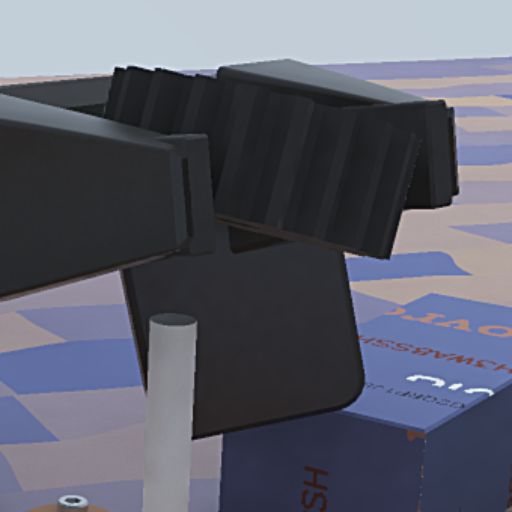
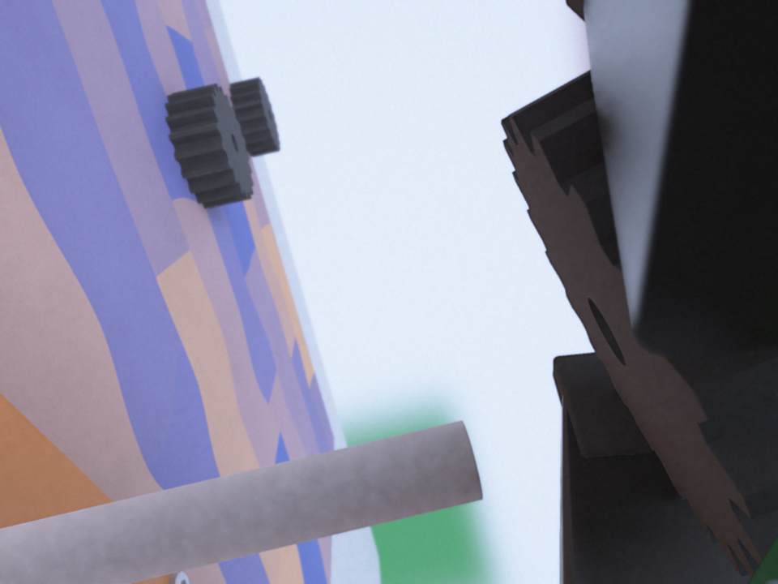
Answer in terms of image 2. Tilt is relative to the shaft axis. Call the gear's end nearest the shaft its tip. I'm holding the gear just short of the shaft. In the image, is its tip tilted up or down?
Down
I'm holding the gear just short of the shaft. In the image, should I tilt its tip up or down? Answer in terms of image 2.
Up
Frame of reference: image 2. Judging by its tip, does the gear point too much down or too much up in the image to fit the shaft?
down
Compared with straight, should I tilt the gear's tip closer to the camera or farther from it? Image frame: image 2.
Closer to the camera.
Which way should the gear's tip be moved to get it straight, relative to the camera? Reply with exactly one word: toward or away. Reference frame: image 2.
toward
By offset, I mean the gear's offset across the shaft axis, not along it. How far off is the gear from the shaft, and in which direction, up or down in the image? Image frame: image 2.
8.5 mm up
